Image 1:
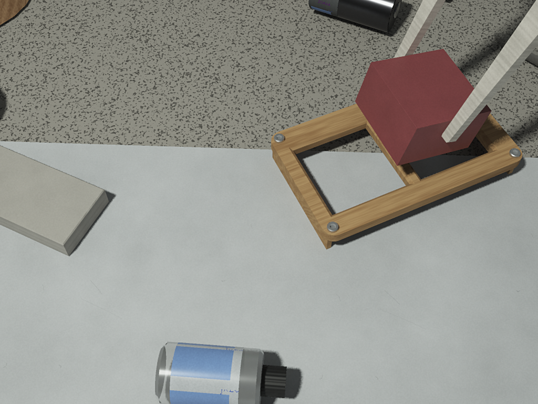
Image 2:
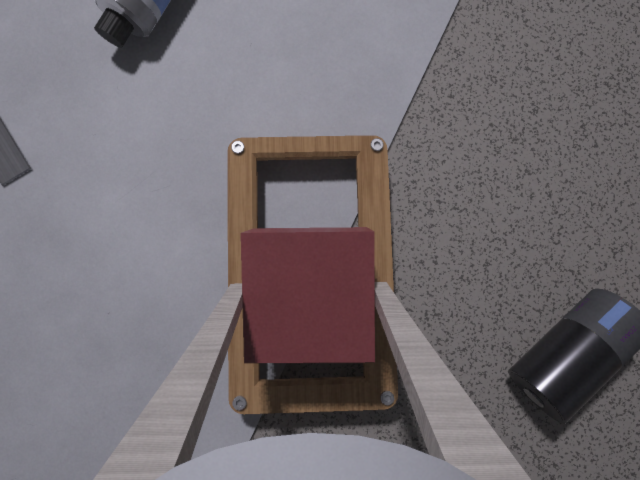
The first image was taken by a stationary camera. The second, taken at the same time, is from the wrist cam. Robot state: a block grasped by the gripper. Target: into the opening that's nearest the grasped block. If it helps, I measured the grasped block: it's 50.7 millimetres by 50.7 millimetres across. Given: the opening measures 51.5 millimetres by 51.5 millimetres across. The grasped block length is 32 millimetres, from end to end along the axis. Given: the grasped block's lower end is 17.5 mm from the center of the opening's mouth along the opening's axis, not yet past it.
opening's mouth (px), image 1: (435, 132)
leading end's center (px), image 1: (411, 124)
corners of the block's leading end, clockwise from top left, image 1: (354, 101), (423, 86), (468, 147), (397, 166)
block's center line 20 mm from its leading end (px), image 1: (423, 100)
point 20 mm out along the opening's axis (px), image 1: (441, 111)
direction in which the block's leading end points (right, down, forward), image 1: [-0.19, 0.58, 0.79]
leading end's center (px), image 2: (310, 283)
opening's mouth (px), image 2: (310, 326)
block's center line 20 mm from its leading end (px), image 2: (309, 292)
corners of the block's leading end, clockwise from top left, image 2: (253, 228), (366, 227), (367, 338), (256, 339)
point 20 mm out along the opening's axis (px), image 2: (310, 330)
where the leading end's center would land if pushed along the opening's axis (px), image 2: (310, 284)
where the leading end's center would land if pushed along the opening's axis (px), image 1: (406, 142)
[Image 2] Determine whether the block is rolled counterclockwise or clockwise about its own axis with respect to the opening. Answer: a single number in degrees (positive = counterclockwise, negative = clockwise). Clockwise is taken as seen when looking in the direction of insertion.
-1
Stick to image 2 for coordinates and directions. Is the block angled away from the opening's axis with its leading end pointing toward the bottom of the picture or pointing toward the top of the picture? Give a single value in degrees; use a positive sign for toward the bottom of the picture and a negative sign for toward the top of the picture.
-11
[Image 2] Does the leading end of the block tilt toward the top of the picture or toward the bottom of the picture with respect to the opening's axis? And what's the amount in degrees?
11° up
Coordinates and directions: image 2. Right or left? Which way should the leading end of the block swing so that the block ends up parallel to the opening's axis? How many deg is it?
2° left
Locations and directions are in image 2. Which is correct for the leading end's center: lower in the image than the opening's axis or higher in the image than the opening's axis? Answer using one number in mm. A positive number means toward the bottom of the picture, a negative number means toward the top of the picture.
-20.5
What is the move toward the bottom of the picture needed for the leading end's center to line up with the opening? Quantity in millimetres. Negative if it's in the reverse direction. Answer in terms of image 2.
+20.5
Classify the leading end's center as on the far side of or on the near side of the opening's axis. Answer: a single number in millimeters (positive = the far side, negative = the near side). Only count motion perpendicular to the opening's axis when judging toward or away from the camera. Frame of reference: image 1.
-13.9
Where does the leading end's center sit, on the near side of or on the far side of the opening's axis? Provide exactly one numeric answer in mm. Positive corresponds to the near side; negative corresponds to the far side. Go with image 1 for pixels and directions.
+13.9
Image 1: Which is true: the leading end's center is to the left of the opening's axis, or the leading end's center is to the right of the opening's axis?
left
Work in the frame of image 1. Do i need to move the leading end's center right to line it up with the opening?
yes
